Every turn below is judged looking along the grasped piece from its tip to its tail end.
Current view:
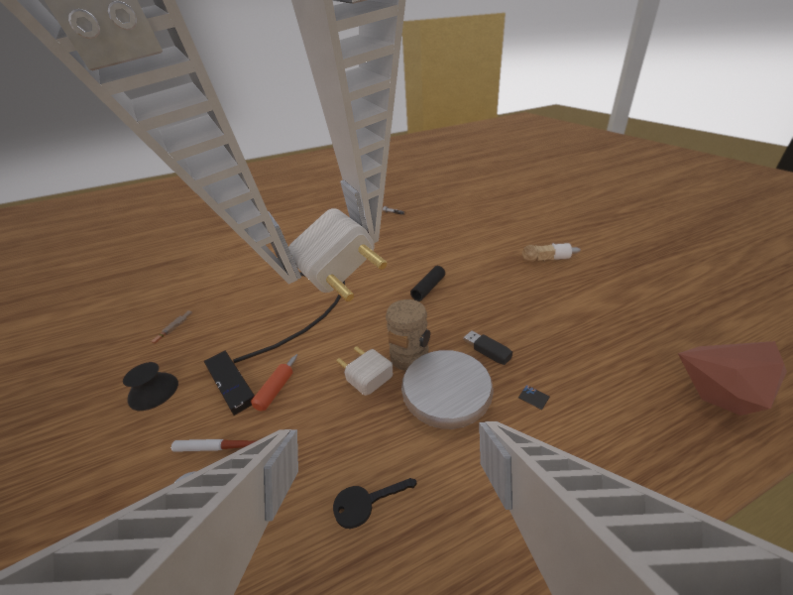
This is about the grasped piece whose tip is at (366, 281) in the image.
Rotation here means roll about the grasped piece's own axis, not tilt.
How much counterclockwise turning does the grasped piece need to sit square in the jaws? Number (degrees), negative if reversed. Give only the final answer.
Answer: -18

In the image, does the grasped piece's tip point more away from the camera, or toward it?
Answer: Toward

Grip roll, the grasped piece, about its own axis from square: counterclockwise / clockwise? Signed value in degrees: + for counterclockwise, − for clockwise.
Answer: 18
